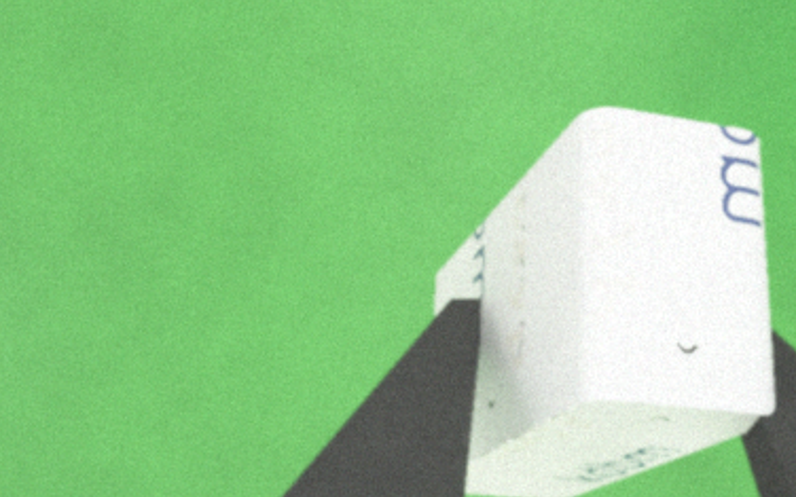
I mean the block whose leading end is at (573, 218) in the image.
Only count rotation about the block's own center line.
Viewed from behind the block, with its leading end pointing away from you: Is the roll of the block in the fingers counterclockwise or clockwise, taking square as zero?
Clockwise
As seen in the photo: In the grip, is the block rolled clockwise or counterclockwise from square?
Clockwise
